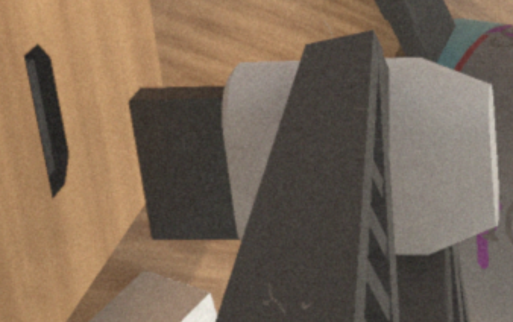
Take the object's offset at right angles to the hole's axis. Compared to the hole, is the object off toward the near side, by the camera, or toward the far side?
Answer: Toward the far side, 2.1 mm.
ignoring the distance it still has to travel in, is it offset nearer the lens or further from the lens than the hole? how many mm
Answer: further from the lens, 2.1 mm
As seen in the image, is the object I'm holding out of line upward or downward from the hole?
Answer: downward
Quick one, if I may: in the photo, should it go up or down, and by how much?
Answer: Up, 4.0 mm
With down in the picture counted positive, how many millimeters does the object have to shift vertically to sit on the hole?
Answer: -4.0 mm
